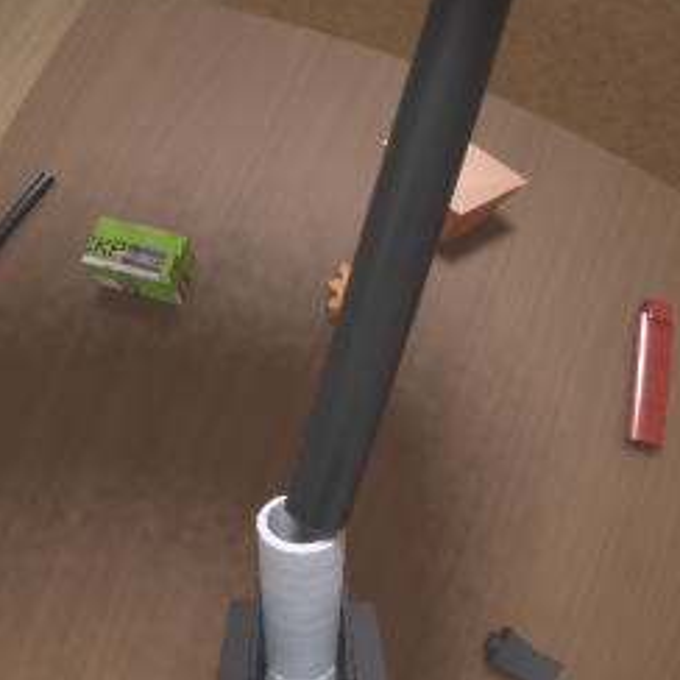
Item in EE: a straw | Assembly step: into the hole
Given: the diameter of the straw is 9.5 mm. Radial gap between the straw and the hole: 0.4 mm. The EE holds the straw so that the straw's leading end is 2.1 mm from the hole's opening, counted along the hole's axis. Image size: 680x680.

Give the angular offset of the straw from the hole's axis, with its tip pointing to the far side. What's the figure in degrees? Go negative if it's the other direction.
-16

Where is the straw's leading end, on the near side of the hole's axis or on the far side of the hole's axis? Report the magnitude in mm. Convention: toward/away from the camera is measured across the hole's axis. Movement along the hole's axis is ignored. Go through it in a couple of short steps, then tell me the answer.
Tip at [315, 513], hole at [301, 519]
Gap along the axis ≈ 2.1 mm
Pushed straight in, it lands at [315, 524]
Its miss has a component of 5.2 px to the near side
Scale that way ≈ 4.65 px/mm
Offset = 5.2 / 4.65 = 1.1 mm
=> 1.1 mm to the near side

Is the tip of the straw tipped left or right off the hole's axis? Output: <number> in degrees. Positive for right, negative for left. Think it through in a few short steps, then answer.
Tip at [315, 513]
50 mm back along its center line: [422, 161]
If it were straight, that would be at [320, 151]
The difference has a component of 113.0 px right
At about 9.02 px/mm, that's 113.0 / 9.02 = 12.5 mm
Its rear end leans asin(12.5 / 50) = 14° that way, so its tip points left
=> -14

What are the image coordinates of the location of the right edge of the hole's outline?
[337, 520]

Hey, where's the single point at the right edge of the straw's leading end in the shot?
[348, 521]

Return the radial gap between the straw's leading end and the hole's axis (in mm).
2.3
